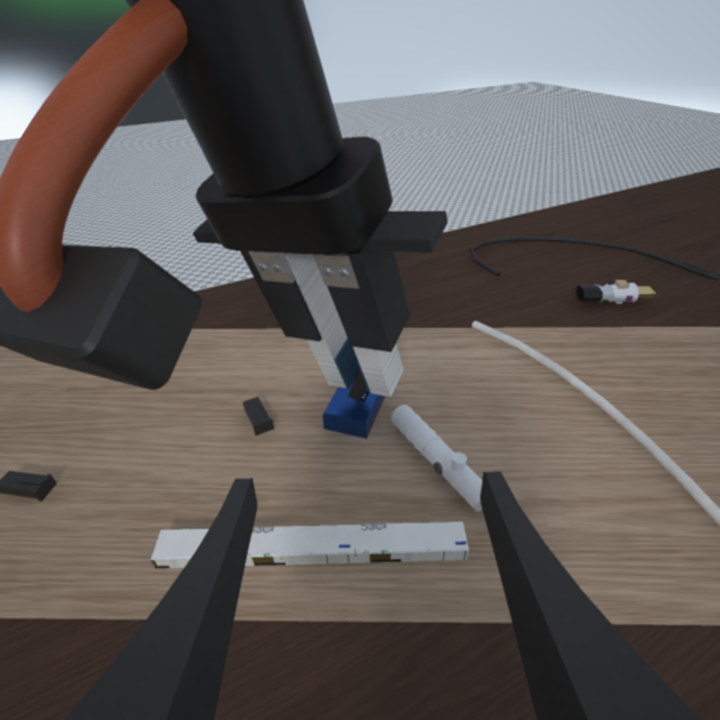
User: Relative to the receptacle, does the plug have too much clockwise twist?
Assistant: Yes.

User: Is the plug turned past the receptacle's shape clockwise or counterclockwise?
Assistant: clockwise

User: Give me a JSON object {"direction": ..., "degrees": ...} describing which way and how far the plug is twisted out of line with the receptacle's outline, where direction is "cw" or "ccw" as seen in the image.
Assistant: {"direction": "cw", "degrees": 8}

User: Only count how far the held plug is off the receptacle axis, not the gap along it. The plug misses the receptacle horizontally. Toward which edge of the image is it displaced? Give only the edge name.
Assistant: left

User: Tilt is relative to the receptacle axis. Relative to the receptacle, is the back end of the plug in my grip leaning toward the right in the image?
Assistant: Yes

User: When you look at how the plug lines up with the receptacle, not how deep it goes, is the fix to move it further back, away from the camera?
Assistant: Yes
